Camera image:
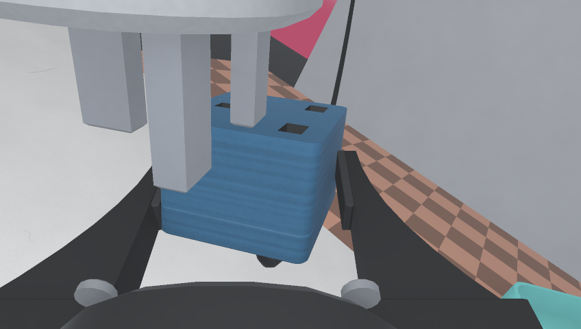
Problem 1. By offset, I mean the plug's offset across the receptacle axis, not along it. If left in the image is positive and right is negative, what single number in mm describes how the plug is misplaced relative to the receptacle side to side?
+18 mm

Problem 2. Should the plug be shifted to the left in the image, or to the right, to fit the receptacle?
It should be shifted to the right.

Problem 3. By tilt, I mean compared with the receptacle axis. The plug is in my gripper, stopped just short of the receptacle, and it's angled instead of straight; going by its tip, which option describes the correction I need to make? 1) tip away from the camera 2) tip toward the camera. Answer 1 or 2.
2

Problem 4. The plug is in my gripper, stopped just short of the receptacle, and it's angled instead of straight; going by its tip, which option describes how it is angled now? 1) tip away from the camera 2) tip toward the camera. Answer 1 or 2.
1

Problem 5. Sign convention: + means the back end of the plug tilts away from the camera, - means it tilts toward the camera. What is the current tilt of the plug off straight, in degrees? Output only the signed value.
-6.1

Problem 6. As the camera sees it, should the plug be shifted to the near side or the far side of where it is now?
the far side

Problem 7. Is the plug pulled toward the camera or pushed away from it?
pulled
